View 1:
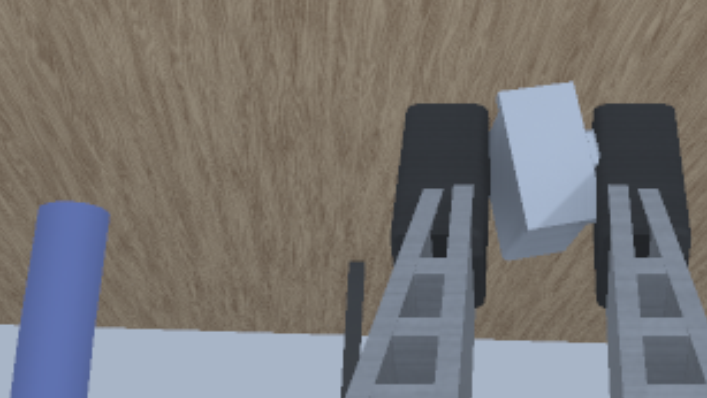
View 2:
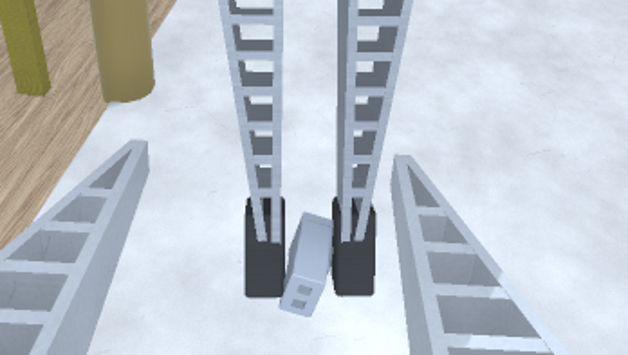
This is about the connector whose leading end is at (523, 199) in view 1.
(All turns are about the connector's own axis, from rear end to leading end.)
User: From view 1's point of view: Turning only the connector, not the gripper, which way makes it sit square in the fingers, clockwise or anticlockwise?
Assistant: clockwise

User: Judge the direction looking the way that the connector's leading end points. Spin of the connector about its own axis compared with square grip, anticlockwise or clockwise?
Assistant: anticlockwise
